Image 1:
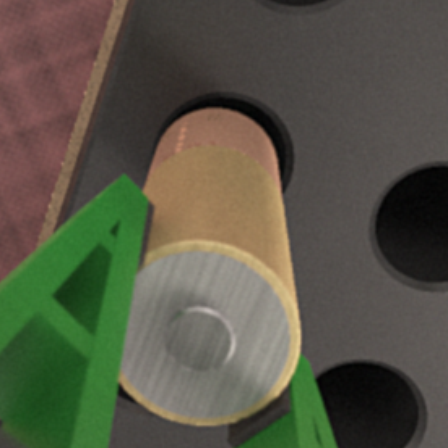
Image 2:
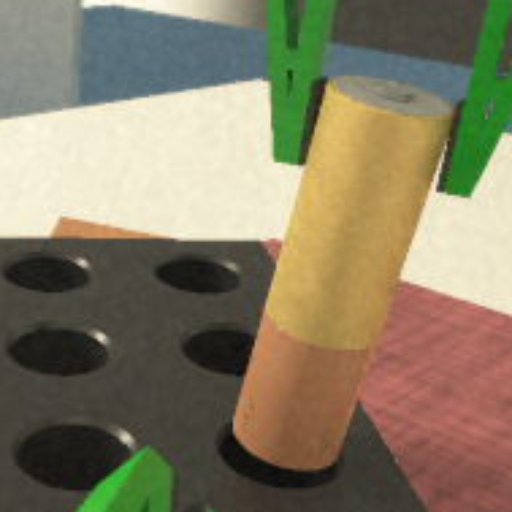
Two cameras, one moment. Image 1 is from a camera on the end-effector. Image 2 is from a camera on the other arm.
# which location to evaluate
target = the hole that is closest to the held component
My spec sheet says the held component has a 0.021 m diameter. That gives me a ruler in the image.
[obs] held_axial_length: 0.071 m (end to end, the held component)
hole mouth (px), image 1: (222, 160)
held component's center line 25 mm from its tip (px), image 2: (319, 329)
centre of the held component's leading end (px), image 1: (215, 167)
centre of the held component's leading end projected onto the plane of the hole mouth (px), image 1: (214, 163)
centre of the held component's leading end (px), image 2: (285, 438)
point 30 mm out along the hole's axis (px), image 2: (302, 314)
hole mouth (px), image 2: (279, 450)
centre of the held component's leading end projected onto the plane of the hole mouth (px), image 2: (283, 447)
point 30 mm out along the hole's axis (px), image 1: (236, 224)

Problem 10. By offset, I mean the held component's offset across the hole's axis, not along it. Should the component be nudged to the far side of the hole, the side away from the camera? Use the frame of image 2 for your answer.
No

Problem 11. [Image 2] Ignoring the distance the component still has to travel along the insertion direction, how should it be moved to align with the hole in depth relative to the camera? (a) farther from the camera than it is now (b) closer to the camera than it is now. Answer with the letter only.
b
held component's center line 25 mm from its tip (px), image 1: (211, 210)
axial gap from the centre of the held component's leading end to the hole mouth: 2.1 mm

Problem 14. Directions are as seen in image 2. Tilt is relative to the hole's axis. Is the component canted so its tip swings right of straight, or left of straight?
Left

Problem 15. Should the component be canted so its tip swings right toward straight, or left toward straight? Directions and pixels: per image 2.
Right
